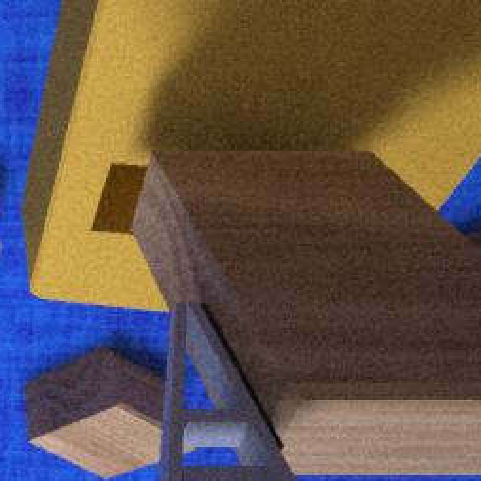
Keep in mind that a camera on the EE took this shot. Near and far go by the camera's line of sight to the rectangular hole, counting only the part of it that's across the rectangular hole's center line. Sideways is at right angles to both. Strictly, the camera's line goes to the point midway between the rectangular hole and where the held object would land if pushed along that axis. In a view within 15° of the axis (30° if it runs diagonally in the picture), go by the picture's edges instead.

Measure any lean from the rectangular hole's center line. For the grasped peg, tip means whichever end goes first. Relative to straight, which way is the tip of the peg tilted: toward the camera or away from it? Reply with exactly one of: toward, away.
away
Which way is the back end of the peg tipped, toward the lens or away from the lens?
Toward the lens
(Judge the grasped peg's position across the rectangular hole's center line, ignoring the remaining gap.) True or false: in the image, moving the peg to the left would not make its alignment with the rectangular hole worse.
True
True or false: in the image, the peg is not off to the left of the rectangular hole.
True
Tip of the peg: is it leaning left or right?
Left.
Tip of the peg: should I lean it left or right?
Right.
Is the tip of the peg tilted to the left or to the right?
The tip is tilted to the left.
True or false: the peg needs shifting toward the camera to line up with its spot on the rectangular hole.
False
